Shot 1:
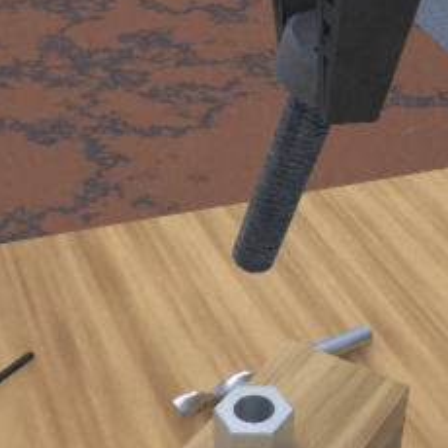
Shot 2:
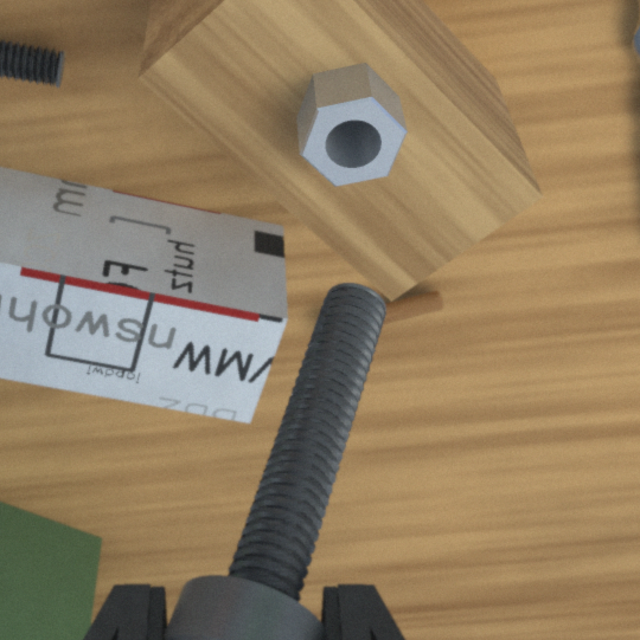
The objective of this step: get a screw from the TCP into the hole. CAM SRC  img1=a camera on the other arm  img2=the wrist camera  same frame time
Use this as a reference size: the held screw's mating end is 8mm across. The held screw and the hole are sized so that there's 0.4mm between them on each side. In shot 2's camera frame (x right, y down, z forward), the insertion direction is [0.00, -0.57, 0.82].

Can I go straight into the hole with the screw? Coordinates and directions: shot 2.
No. Swing the screw's back end 19° right and 7° to the near side, pivoting on its leading end. Shift the screw 0.3 cm right and 0.2 cm to the far side. Then guide it straight in.
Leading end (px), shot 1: x=252, y=258
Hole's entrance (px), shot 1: x=254, y=408
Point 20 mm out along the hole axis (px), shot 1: x=254, y=335
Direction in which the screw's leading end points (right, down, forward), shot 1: [-0.37, 0.61, 0.70]
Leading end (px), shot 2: x=356, y=302
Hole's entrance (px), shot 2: x=353, y=144
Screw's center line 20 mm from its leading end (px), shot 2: x=314, y=431
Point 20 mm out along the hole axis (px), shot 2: x=364, y=217
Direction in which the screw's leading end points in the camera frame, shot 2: [0.31, -0.68, 0.67]
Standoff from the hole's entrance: 4.1 cm
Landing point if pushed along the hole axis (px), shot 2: x=335, y=136
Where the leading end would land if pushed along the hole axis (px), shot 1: x=250, y=419
